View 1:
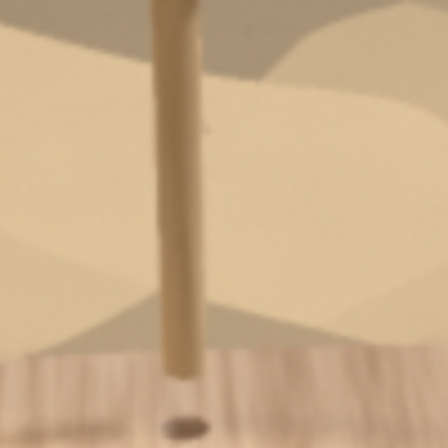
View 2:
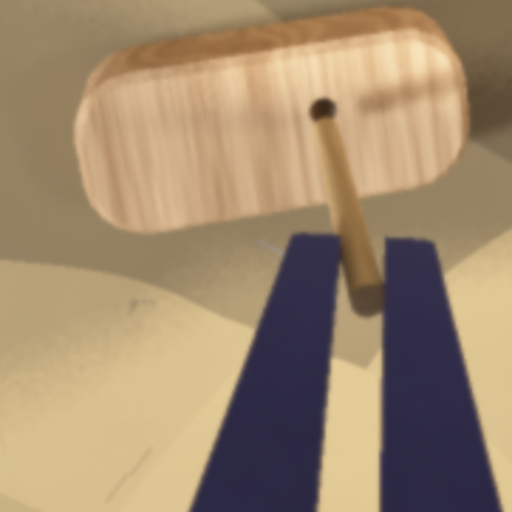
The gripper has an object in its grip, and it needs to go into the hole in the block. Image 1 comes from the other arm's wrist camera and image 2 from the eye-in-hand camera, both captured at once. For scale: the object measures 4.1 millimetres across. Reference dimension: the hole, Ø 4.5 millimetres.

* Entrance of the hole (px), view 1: (183, 427)
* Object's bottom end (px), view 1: (185, 368)
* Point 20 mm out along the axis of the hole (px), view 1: (178, 227)
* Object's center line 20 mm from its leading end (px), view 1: (179, 168)
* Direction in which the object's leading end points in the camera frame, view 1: [-0.01, 0.79, 0.61]
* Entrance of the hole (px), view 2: (324, 111)
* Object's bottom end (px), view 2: (326, 130)
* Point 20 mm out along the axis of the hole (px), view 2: (336, 167)
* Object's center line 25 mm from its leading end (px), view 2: (343, 198)
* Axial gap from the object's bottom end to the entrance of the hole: 6 mm
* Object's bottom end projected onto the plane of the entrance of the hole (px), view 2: (322, 115)
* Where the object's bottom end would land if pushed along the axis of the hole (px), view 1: (186, 424)

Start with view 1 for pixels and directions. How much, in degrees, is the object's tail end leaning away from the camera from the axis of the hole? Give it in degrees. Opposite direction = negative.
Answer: -3

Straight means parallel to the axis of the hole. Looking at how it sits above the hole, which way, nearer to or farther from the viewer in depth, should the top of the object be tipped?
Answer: Away from the viewer

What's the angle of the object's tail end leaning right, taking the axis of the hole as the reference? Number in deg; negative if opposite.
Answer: 0

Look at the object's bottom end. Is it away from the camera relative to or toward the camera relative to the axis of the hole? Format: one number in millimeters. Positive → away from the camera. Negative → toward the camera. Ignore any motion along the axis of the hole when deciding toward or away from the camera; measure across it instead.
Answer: 1
